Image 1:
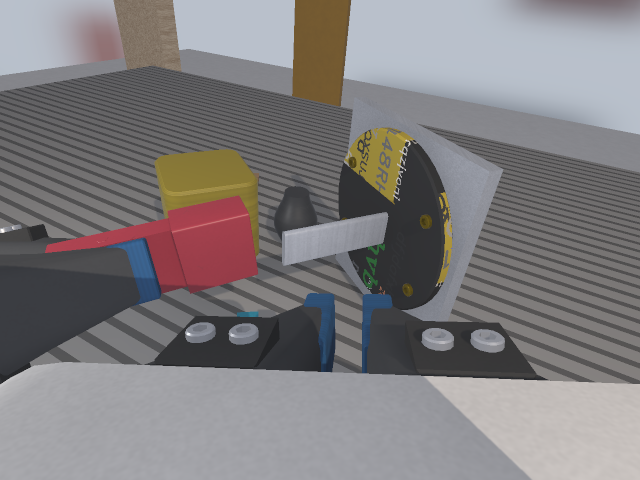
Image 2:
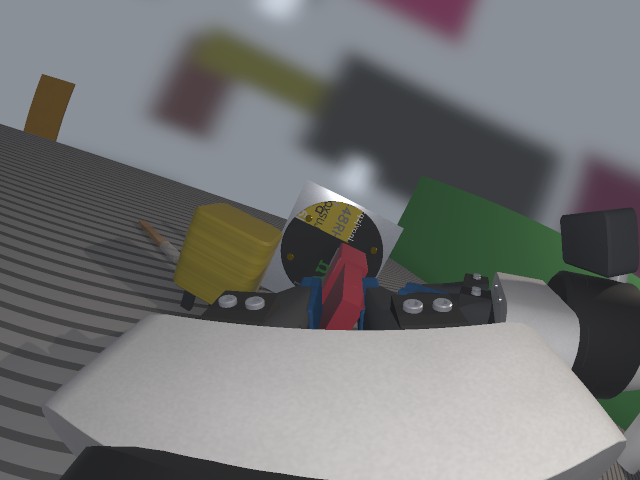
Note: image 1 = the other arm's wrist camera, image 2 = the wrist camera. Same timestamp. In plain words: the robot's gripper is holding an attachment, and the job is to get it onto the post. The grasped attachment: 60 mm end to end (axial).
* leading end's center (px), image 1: (249, 235)
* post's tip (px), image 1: (283, 249)
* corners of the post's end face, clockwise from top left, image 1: (282, 230), (285, 234), (284, 267), (281, 262)
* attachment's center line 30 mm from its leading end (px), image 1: (161, 257)
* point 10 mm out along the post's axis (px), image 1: (258, 254)
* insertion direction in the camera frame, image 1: [0.90, -0.19, 0.39]
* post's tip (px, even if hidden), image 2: (336, 275)
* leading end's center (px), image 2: (343, 269)
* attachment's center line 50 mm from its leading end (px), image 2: (338, 316)
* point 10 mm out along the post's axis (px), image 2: (336, 281)
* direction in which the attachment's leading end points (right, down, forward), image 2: [0.11, -0.25, 0.96]
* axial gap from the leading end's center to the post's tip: 13.0 mm
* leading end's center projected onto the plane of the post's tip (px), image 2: (342, 262)
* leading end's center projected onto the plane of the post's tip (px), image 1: (283, 229)
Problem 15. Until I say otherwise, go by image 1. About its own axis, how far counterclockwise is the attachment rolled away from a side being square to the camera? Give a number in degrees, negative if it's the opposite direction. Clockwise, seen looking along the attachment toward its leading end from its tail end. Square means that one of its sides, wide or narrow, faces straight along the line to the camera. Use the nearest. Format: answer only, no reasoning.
-34
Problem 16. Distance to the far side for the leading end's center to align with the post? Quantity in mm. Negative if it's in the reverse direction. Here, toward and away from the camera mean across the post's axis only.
4.6
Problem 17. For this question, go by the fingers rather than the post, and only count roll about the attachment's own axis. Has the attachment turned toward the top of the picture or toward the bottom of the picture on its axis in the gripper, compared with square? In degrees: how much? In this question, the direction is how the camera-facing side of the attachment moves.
down, 26°
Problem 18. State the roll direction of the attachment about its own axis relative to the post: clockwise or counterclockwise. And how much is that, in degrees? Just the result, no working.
counterclockwise, 1°
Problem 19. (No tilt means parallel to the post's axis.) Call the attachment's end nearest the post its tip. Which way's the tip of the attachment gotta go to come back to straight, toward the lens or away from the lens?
Away
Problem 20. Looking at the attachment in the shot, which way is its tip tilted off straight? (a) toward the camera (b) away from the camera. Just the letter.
a
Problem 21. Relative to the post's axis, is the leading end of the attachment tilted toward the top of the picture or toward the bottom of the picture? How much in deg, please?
up, 3°
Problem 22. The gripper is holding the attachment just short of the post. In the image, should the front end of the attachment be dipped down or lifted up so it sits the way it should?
down
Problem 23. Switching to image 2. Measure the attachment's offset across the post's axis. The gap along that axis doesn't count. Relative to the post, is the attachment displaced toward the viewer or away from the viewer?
Toward the viewer
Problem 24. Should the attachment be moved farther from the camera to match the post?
Yes
